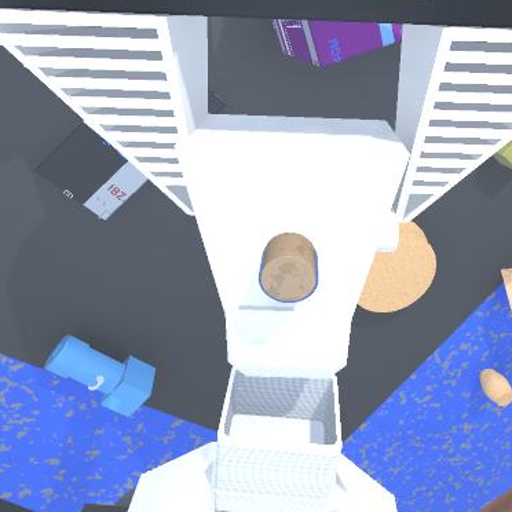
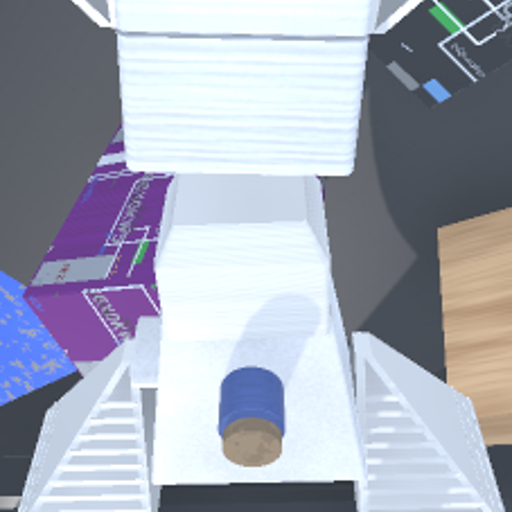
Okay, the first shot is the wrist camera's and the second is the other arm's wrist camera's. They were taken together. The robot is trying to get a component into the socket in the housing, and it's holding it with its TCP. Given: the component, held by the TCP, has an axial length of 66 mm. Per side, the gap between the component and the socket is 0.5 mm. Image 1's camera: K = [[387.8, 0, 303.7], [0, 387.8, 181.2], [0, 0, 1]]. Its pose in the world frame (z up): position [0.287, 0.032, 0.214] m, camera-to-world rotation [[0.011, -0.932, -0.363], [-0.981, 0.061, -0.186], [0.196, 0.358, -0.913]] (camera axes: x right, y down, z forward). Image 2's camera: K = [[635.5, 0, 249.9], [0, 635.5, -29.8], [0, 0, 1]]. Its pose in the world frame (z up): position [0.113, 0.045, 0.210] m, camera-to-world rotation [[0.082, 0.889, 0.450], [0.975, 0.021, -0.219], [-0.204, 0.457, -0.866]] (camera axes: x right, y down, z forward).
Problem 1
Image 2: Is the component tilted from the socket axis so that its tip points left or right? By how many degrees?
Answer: Left, 5°
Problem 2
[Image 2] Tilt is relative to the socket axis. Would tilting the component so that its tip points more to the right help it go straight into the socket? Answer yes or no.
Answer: yes
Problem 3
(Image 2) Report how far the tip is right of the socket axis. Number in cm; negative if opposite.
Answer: 0.0
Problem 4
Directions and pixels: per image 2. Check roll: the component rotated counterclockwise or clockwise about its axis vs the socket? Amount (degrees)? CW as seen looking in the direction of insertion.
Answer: Counterclockwise, 1°
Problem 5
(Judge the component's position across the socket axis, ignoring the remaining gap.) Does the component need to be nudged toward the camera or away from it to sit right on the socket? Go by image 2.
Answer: Toward it
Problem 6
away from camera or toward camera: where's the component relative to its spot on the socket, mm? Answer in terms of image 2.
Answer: away from camera, 3 mm
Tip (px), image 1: (288, 353)
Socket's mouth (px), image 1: (282, 403)
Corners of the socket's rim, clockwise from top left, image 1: (236, 367), (333, 376), (337, 445), (221, 435)
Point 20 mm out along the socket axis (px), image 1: (289, 354)
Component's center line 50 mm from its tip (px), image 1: (292, 197)
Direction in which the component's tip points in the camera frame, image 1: [-0.04, 0.91, 0.41]
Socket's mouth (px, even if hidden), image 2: (240, 123)
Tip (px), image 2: (240, 189)
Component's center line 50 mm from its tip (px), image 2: (254, 370)
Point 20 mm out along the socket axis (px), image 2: (238, 213)
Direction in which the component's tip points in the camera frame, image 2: [-0.06, -0.91, -0.41]
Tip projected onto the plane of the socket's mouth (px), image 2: (242, 112)
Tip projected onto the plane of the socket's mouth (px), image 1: (282, 394)
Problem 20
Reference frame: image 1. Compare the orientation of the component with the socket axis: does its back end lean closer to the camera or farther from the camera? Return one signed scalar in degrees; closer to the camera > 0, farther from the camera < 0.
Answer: +1
